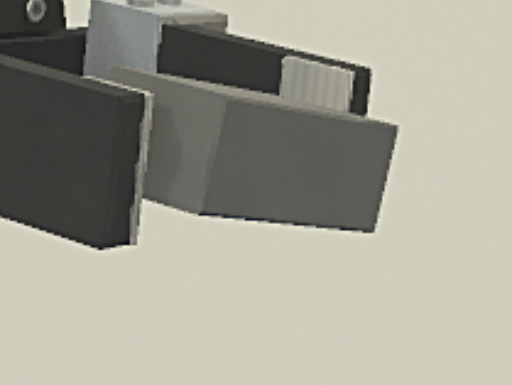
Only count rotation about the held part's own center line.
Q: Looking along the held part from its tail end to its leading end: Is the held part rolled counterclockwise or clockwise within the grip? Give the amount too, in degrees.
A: 10° counterclockwise
